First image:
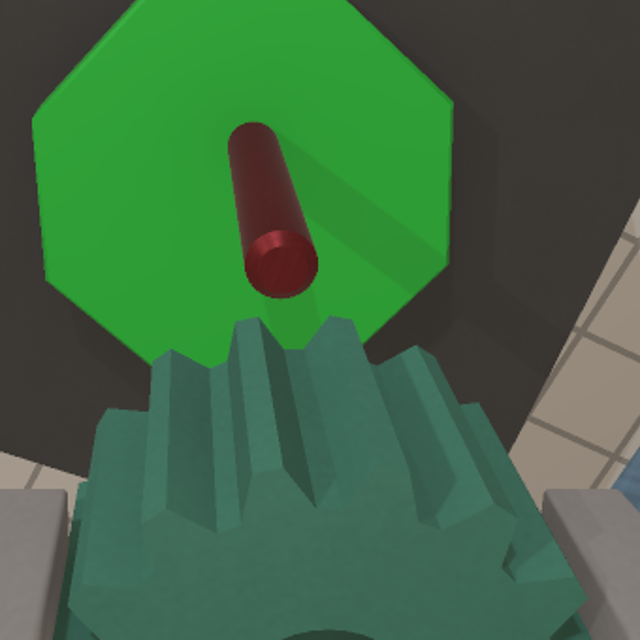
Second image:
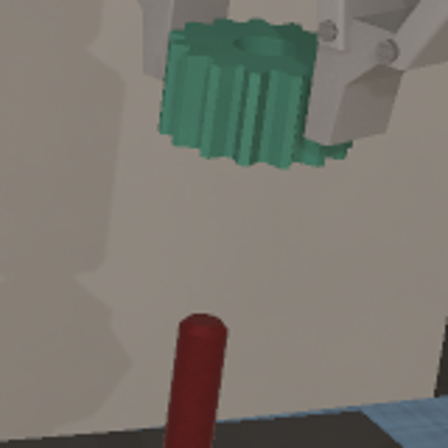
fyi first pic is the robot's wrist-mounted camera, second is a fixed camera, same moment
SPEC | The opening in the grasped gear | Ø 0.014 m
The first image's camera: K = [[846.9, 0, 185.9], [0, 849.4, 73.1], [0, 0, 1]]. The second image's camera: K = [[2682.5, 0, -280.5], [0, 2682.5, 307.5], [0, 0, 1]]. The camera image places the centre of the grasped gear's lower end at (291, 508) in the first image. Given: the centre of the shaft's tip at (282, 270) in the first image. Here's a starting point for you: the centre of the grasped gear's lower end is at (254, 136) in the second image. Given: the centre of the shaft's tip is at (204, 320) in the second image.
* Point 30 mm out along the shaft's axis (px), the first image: (312, 393)
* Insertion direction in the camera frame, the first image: [0.00, -0.22, 0.97]
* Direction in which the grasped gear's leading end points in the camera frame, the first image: [0.00, -0.23, 0.97]
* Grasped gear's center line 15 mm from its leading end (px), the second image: (263, 68)
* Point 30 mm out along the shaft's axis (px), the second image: (221, 192)
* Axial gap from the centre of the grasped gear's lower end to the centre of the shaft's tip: 43 mm
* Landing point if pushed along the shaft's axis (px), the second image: (228, 322)
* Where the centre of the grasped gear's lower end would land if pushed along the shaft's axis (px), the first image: (256, 292)

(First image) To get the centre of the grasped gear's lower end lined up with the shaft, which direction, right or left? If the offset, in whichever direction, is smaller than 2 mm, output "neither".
Right

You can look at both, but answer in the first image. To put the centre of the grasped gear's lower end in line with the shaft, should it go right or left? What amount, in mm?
Right, 4 mm

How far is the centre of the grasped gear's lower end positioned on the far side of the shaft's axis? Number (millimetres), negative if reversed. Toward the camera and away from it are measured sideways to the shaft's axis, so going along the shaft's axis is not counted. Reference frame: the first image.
3

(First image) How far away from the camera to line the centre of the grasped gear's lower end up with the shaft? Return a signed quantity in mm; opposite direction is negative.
-3
